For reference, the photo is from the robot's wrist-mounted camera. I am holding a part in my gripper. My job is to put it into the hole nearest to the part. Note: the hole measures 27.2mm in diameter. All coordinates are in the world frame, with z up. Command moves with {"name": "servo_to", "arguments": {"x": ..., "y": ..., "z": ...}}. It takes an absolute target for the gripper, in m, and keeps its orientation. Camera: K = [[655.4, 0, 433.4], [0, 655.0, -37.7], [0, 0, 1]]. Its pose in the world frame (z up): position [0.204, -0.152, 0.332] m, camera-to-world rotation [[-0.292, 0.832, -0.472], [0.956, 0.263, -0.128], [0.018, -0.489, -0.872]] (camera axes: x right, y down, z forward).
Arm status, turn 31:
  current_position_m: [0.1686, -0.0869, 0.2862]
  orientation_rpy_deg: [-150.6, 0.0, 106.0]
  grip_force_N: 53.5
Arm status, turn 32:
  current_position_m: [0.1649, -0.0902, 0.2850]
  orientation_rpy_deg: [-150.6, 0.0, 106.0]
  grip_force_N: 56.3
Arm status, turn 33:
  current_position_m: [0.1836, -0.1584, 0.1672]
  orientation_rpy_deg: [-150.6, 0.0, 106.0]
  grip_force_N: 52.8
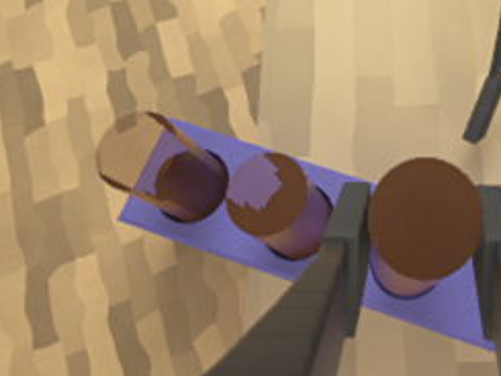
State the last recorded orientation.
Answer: [-150.6, 0.0, 106.0]

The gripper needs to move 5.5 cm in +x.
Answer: {"name": "servo_to", "arguments": {"x": 0.2386, "y": -0.1584, "z": 0.1672}}

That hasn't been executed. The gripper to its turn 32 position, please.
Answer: {"name": "servo_to", "arguments": {"x": 0.1649, "y": -0.0902, "z": 0.2850}}
